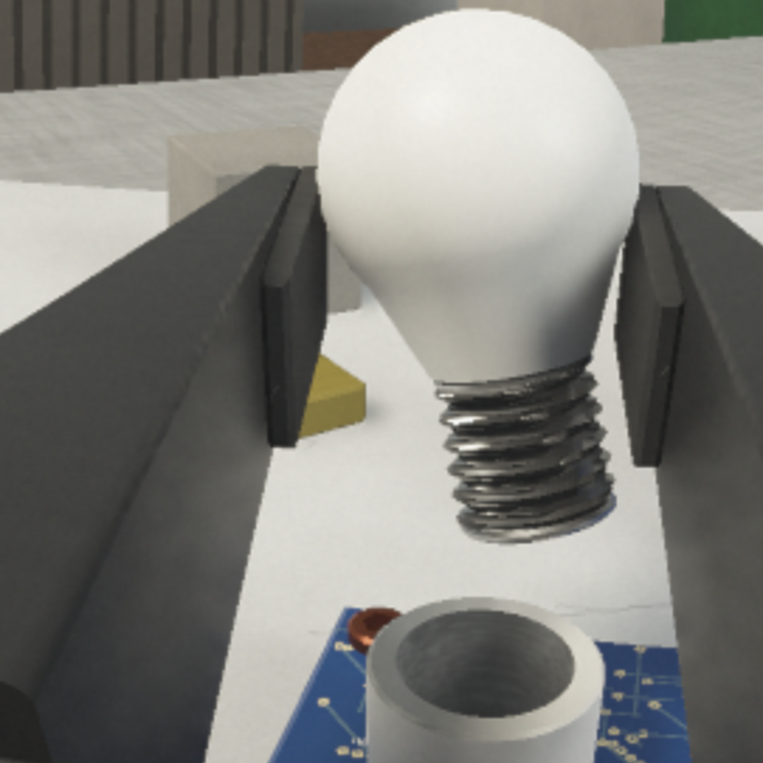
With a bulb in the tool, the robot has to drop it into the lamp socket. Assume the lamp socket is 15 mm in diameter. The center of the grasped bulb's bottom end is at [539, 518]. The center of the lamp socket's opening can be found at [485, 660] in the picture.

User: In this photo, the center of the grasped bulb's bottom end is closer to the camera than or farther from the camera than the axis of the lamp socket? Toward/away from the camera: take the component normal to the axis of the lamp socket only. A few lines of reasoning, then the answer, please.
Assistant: Leading end at [539, 518], lamp socket at [485, 660]
Gap along the axis ≈ 10.6 mm
Pushed straight in, it lands at [531, 615]
Its miss has a component of 48.3 px farther from the camera
Scale that way ≈ 6.81 px/mm
Offset = 48.3 / 6.81 = 7.1 mm
=> farther
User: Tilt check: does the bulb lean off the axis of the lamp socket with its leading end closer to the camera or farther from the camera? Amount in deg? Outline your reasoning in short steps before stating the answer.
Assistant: If it were straight, the bulb would be seen about 58° from end-on
It's seen about 72° from end-on
Its top leans 72 - 58 = 14° farther from the camera, so its leading end points closer to the camera
=> closer, 14°
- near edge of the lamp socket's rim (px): [480, 717]
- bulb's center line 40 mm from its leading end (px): [459, 56]
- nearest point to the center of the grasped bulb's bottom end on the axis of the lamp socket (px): [492, 560]
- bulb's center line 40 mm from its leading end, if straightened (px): [572, 55]
